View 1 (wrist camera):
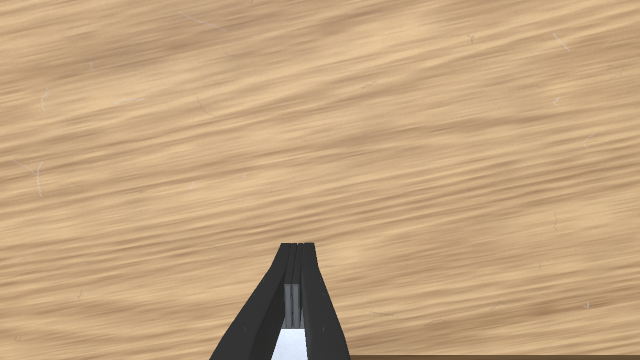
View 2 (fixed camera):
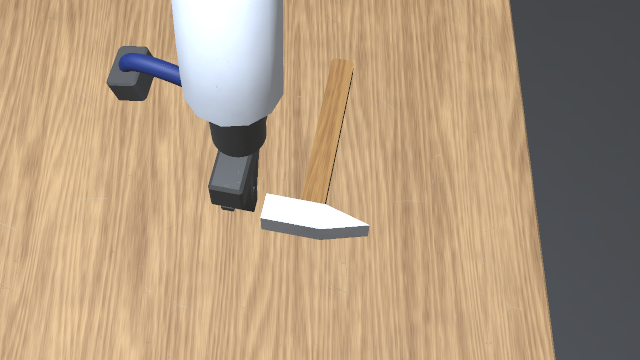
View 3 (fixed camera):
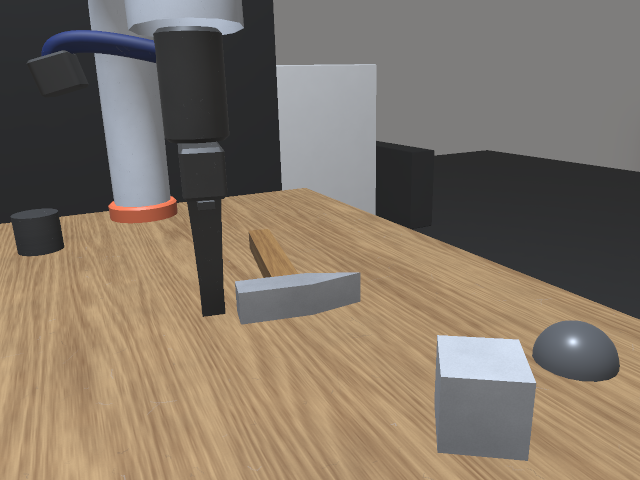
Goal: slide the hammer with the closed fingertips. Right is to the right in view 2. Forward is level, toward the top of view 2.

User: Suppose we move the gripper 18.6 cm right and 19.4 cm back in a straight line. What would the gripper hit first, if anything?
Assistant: The hammer
